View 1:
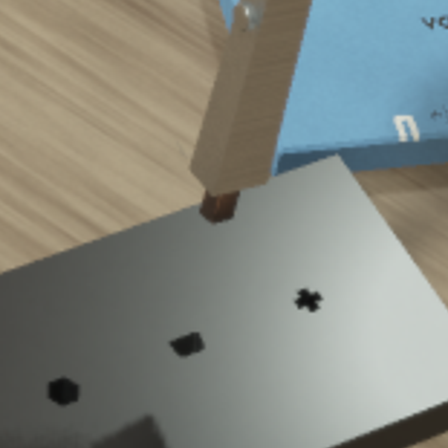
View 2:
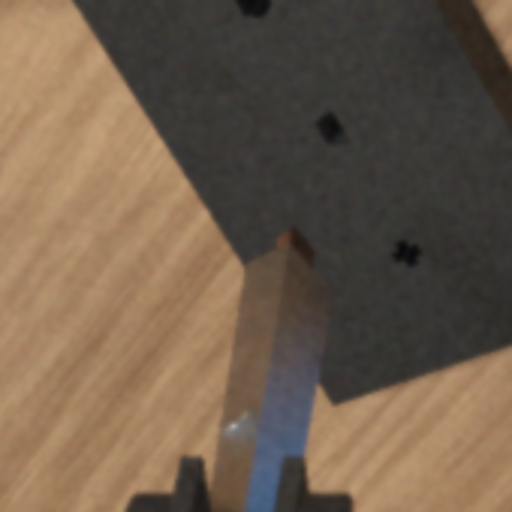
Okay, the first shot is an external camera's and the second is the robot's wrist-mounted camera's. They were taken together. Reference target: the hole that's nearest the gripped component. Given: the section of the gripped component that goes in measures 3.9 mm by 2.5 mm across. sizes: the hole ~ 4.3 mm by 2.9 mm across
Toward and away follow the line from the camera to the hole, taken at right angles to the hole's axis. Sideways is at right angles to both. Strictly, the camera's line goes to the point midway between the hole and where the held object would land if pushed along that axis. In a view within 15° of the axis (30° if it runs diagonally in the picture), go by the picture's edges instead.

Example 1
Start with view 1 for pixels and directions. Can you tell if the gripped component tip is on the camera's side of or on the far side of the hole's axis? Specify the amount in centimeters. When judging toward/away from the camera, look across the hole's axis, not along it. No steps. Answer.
far side, 0.4 cm
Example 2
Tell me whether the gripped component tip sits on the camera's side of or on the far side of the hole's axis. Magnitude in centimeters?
far side, 0.4 cm
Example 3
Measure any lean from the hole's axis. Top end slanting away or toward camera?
away
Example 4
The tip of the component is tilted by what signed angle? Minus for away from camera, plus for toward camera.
+13.9°
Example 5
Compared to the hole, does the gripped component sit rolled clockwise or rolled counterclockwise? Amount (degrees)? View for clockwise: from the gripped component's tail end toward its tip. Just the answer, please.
counterclockwise, 1.6°
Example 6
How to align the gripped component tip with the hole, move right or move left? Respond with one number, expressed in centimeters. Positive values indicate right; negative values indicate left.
0.0
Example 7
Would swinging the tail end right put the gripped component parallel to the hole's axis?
no
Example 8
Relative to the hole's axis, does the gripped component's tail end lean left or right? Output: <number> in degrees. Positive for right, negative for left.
2.7
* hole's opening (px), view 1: [188, 345]
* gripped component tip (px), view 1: [217, 215]
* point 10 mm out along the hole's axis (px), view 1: [197, 298]
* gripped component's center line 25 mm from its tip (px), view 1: [264, 42]
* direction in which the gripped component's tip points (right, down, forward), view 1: [-0.15, 0.76, 0.63]
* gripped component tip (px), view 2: [295, 243]
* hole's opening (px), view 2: [331, 130]
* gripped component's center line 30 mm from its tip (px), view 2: [260, 453]
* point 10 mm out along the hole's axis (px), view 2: [302, 174]
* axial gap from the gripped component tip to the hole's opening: 2.2 cm
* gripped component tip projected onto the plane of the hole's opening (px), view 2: [361, 140]
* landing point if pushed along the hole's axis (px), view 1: [195, 322]
